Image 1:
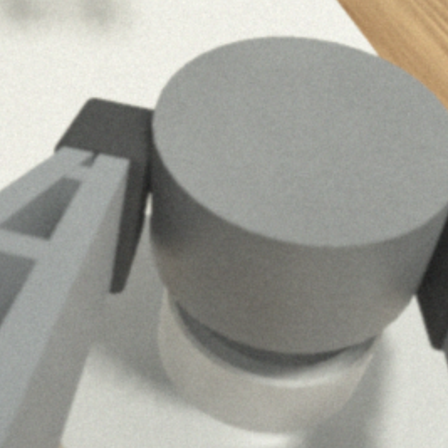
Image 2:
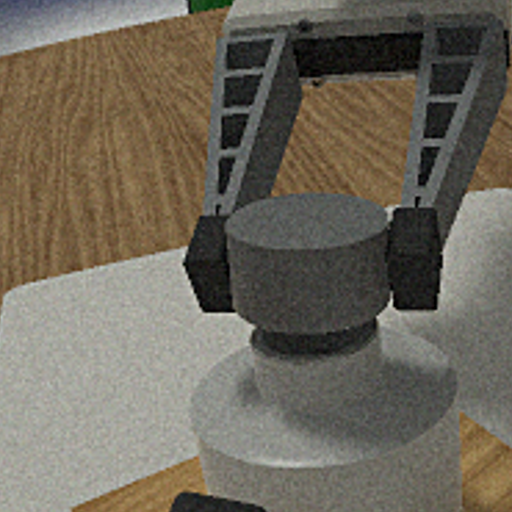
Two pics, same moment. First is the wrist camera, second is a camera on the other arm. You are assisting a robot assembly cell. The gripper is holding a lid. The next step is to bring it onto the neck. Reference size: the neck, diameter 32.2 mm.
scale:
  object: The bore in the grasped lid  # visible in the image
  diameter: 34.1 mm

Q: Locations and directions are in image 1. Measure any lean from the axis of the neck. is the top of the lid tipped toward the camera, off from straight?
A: yes
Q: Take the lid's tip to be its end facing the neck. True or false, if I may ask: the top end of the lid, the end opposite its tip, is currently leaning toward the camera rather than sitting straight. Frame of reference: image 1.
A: True
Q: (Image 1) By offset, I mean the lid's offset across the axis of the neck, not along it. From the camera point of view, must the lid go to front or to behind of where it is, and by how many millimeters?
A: To front, 1.3 mm
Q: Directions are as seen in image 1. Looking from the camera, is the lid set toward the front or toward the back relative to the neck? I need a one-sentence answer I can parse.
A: It is set toward the back.
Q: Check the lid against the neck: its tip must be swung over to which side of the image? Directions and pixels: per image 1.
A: Left
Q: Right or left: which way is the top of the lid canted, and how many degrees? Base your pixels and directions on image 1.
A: Left, 4 degrees
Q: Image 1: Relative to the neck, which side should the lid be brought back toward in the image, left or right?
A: Right
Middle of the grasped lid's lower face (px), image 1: (288, 239)
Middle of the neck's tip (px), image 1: (279, 290)
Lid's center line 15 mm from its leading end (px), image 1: (304, 159)
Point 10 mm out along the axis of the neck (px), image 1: (294, 243)
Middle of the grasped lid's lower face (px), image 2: (311, 298)
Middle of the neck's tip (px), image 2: (314, 329)
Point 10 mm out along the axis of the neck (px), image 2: (308, 292)
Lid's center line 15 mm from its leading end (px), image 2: (308, 240)
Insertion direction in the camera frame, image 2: [0.13, 0.80, 0.58]
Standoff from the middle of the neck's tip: 9.1 mm
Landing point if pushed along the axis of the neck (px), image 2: (316, 332)
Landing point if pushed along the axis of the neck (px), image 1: (274, 281)
